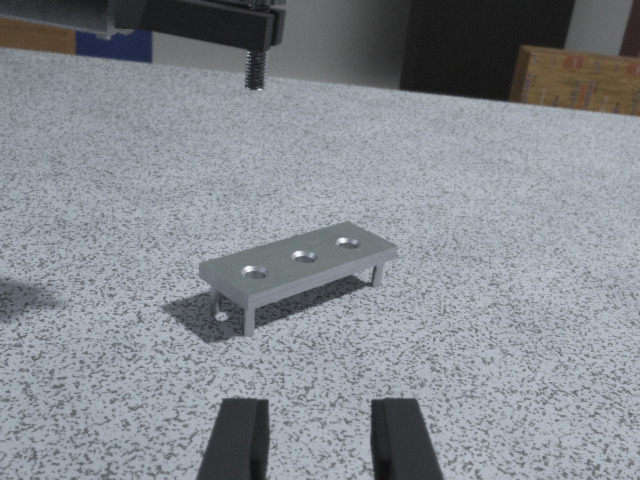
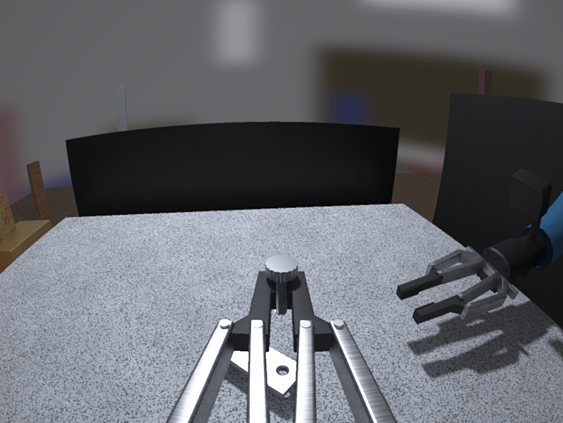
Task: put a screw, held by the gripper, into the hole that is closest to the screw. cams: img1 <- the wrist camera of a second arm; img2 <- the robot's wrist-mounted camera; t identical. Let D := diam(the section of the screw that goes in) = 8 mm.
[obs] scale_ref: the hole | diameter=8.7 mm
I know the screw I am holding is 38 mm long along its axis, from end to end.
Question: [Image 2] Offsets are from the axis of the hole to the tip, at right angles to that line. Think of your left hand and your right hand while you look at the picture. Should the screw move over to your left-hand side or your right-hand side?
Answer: It should move over to the right-hand side.

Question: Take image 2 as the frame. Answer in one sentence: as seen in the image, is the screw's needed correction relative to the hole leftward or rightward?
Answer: Its needed correction is rightward.

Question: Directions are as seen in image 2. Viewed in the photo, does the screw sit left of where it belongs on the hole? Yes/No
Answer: Yes

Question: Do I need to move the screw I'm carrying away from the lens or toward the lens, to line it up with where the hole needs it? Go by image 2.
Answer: I need to move it away from the lens.

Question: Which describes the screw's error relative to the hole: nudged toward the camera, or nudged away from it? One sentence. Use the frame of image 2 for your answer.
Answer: It's nudged toward the camera.

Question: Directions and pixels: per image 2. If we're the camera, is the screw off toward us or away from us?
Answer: toward us
